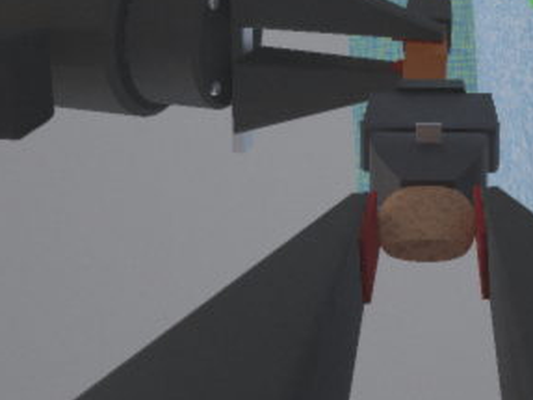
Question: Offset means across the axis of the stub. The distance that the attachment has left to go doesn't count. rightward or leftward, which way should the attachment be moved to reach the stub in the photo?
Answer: leftward
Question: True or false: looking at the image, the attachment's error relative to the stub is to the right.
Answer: True
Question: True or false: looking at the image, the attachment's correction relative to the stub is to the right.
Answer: False
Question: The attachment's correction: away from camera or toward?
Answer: Toward the camera.
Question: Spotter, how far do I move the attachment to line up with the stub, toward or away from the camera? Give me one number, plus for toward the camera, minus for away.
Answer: +2.8 mm
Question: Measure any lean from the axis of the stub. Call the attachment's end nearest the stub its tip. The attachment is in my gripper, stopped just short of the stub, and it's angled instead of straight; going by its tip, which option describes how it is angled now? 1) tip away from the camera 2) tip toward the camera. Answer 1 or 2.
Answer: 1
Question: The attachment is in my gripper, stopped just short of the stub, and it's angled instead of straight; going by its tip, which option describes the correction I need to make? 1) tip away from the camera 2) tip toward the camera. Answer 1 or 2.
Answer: 2
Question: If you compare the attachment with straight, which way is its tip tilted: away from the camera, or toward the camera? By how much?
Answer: Away from the camera, 3 degrees
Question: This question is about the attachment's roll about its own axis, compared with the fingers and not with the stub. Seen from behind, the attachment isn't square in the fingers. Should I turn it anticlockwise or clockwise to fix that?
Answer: anticlockwise
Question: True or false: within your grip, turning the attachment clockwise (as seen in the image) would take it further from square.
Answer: True
